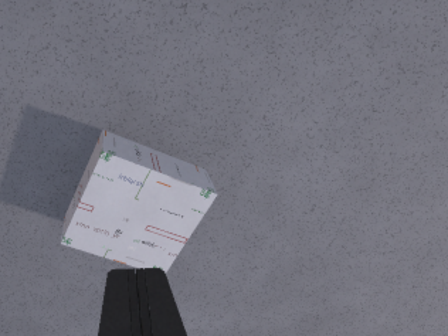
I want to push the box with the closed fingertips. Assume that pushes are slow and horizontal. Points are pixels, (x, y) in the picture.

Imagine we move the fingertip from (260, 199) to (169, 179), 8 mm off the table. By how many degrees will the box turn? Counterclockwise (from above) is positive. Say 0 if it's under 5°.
20
